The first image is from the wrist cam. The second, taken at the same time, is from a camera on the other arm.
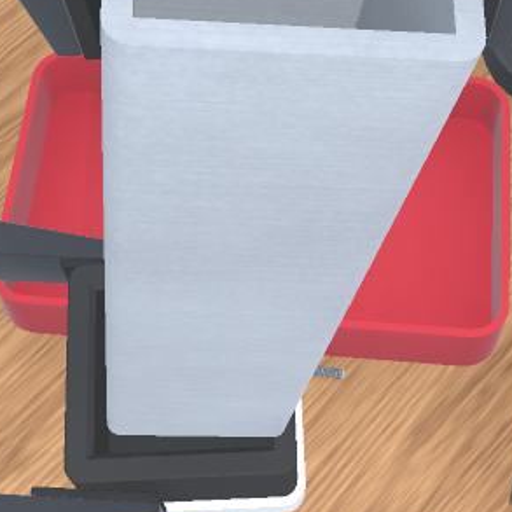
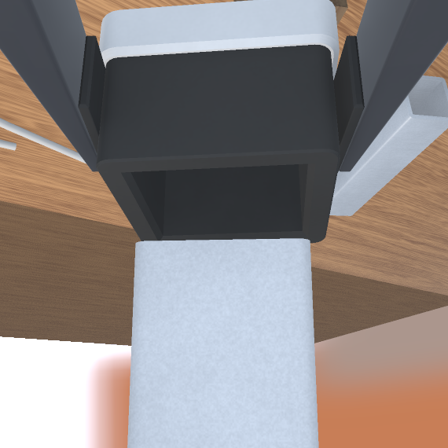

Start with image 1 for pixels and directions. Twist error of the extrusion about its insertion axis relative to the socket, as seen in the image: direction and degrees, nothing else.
clockwise 2°

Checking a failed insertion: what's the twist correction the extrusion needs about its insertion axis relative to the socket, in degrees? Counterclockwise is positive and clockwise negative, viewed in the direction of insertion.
2°

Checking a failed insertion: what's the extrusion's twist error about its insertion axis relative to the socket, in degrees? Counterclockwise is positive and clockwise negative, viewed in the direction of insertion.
-2°

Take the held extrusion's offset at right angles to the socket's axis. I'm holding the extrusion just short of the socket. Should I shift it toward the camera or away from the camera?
I should shift it away from the camera.

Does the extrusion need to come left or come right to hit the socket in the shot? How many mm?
Left, 3.8 mm

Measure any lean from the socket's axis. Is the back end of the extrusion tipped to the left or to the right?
right

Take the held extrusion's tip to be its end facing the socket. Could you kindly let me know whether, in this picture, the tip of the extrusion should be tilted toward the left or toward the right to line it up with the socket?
The tip should be tilted toward the right.

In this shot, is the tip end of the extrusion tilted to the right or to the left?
It's tilted to the left.

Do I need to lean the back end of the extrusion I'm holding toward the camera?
No.

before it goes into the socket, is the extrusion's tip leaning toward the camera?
no
